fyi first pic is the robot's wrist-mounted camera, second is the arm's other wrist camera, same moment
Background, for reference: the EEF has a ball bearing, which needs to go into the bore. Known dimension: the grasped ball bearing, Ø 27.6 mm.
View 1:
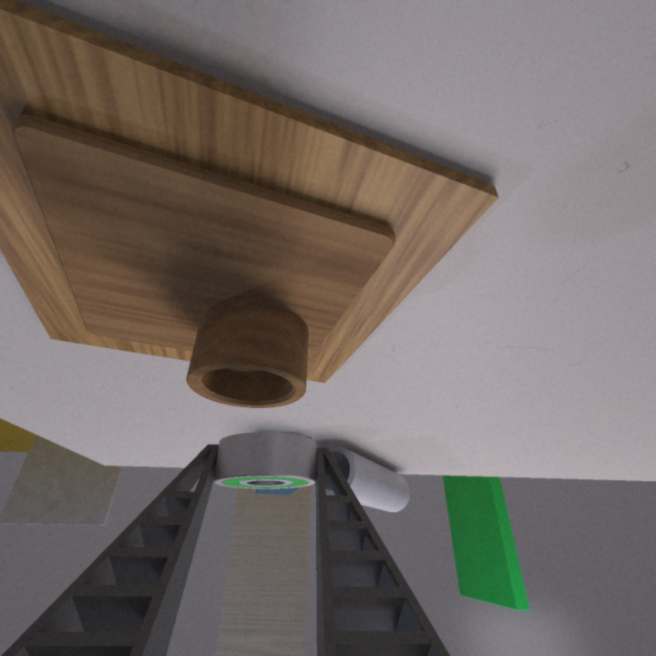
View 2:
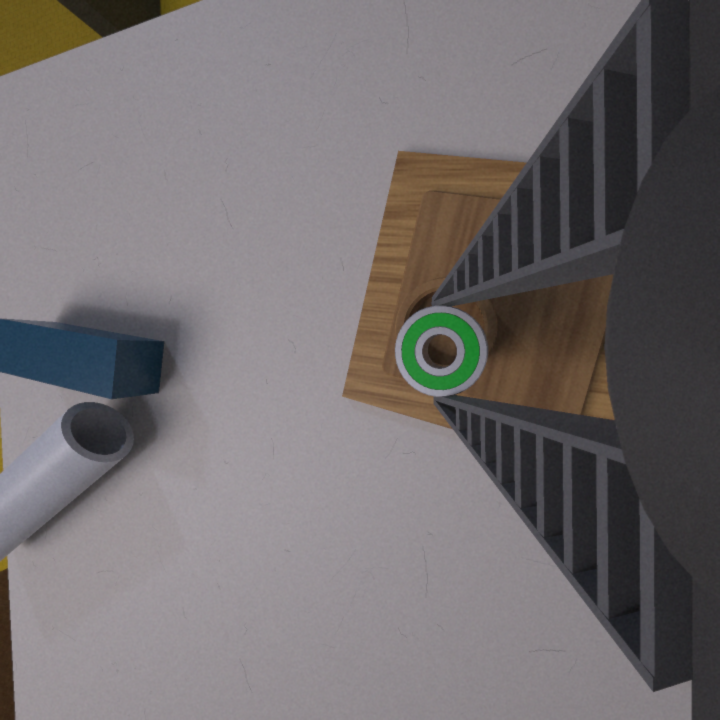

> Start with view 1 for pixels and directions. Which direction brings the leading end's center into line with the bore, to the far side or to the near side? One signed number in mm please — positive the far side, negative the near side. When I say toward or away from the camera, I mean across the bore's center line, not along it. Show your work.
Leading end at (268, 444), bore at (247, 388)
Gap along the axis ≈ 17.2 mm
Pushed straight in, it lands at (274, 388)
Its miss has a component of 2.9 px to the near side
Scale that way ≈ 1.2 px/mm
Offset = 2.9 / 1.2 = 2.4 mm
So: 2.4
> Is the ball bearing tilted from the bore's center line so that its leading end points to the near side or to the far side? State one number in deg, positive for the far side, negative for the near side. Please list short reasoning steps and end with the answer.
Leading end at (268, 444)
10 mm back along its center line: (266, 481)
If it were straight, that would be at (264, 481)
The difference has a component of 0.1 px to the far side
At about 0.62 px/mm, that's 0.1 / 0.62 = 0.2 mm
Its rear end leans asin(0.2 / 10) = 1° that way, so its leading end points to the near side
So: -1
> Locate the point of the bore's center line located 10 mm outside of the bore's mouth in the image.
(243, 419)
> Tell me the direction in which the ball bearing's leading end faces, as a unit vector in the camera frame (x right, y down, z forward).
[-0.02, -0.86, 0.50]
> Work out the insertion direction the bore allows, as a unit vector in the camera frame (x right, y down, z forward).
[0.01, -0.85, 0.53]
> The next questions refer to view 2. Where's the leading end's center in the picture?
(443, 350)
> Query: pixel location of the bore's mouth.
(444, 327)
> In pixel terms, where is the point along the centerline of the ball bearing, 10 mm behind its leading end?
(439, 351)
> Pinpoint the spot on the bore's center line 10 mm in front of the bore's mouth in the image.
(441, 326)
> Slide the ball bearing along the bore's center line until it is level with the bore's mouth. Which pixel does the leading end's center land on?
(448, 350)
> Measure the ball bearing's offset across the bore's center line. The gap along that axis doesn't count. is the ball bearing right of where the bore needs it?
yes
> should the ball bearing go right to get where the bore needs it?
no
